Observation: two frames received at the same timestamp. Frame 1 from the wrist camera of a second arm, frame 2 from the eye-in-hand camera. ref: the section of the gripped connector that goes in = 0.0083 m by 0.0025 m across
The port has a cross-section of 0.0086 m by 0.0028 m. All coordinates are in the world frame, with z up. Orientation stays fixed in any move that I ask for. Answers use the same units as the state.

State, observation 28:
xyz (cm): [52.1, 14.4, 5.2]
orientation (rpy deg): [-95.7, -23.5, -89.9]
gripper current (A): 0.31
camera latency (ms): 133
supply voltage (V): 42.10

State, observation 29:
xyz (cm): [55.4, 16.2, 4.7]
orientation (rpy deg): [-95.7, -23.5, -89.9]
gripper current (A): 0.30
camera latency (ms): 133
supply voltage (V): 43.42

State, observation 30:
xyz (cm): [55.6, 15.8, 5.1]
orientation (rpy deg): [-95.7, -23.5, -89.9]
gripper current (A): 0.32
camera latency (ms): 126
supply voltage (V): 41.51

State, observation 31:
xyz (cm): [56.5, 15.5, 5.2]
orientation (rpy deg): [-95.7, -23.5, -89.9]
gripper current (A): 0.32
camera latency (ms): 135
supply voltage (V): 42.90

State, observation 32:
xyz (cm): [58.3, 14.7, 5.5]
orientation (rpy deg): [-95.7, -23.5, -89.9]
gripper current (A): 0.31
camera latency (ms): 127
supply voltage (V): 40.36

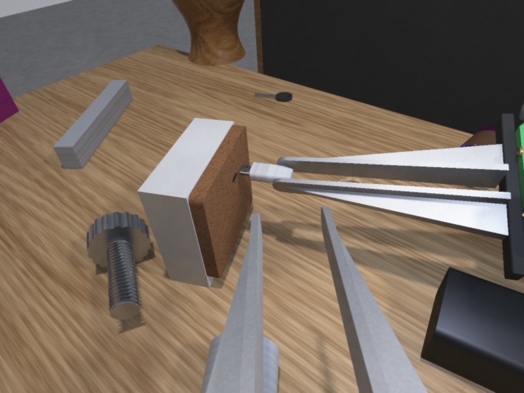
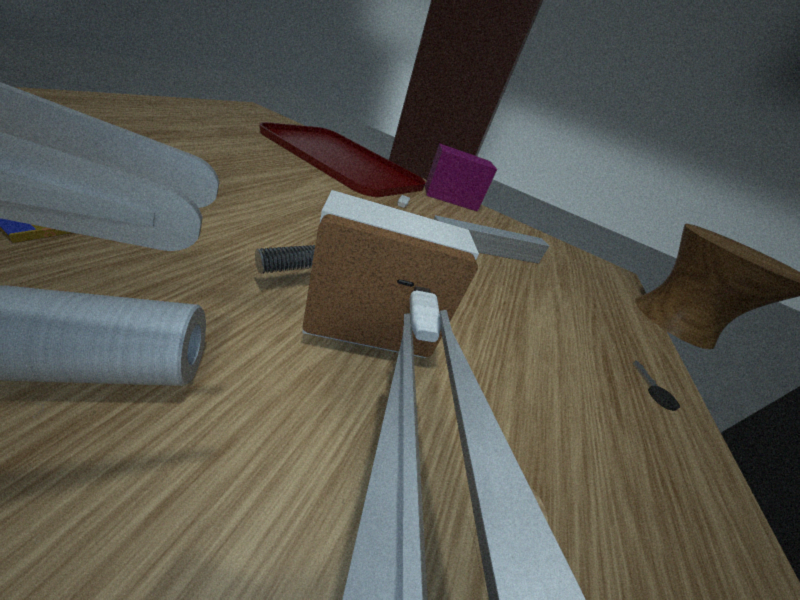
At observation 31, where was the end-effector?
[56.5, 15.5, 5.2]
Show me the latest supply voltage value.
40.36 V
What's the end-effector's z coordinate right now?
5.5 cm
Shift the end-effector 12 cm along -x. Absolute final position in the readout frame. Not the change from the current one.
[46.3, 14.7, 5.5]
